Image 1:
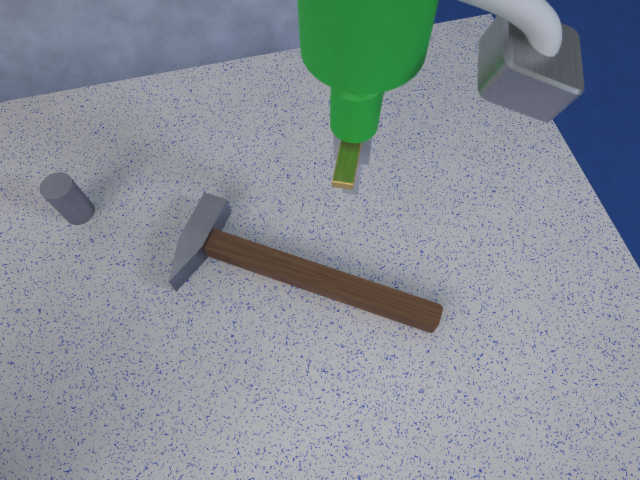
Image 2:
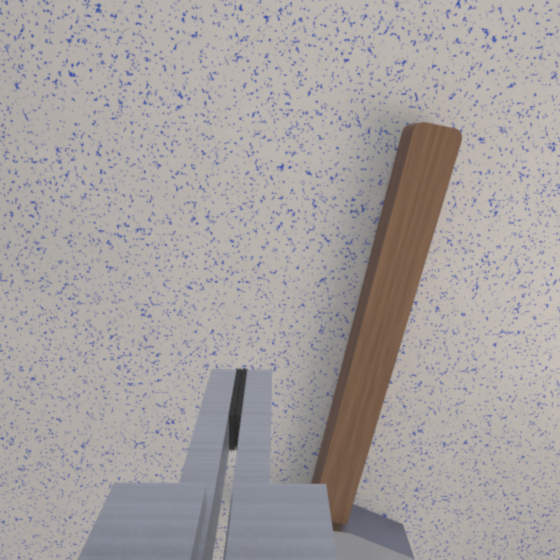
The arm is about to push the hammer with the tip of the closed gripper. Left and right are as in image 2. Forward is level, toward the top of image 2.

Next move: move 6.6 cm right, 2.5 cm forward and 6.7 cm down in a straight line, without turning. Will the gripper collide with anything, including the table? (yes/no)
yes
